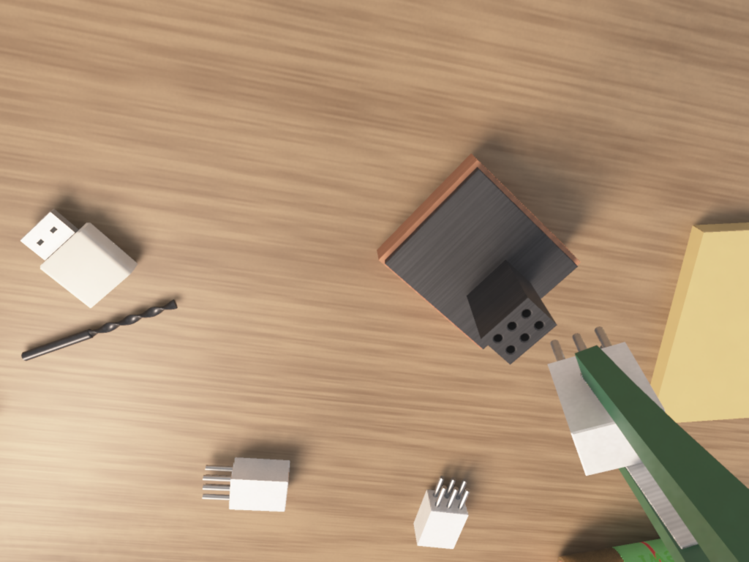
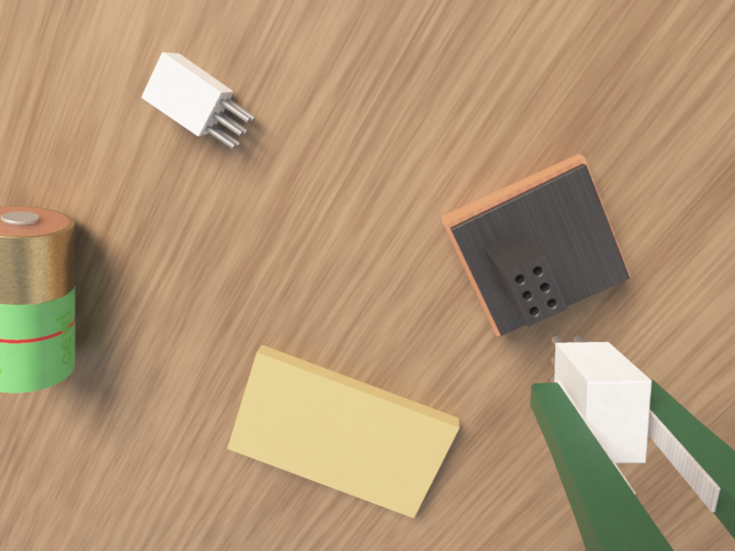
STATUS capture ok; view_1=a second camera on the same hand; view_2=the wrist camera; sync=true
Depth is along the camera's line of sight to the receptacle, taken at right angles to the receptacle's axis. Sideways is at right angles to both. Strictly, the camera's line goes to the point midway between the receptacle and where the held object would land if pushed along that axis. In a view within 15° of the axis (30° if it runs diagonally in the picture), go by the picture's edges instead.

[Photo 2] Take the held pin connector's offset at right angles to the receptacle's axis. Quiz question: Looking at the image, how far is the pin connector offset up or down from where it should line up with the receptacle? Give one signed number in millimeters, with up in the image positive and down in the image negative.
-10.9 mm

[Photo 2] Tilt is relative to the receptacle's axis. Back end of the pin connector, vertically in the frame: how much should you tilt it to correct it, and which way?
5°, down

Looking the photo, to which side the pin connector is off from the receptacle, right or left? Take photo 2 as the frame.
Right

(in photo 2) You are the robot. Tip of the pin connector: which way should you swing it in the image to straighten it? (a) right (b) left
b

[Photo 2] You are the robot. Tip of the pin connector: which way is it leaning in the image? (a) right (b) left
a

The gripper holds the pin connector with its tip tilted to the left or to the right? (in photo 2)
The tip is tilted to the right.

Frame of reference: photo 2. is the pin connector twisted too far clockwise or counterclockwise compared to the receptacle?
clockwise
